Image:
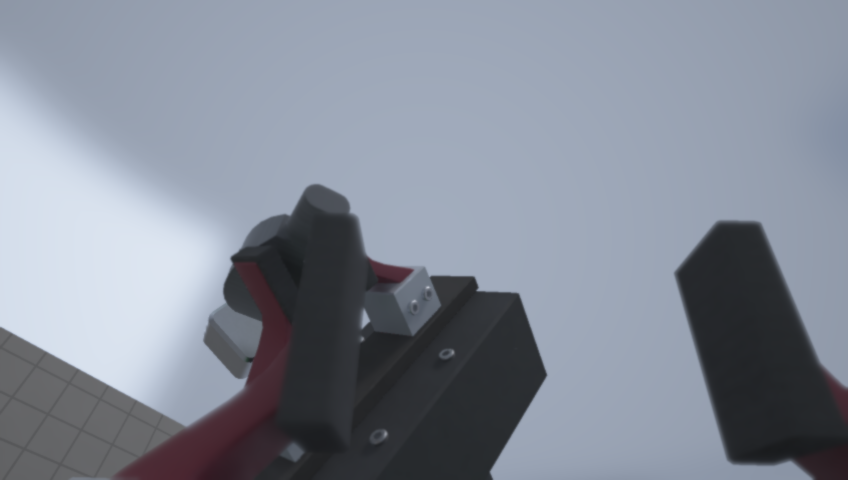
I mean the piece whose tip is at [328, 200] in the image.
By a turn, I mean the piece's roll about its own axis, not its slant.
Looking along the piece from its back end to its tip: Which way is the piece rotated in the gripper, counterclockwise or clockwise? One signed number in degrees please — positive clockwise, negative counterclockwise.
29
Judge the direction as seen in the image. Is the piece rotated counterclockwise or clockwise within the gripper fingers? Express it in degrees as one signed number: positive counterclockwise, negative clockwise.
29
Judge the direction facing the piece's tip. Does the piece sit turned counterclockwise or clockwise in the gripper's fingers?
counterclockwise
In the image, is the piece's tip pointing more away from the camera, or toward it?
toward
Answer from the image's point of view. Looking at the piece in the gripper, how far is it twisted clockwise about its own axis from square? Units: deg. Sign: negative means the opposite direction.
-29
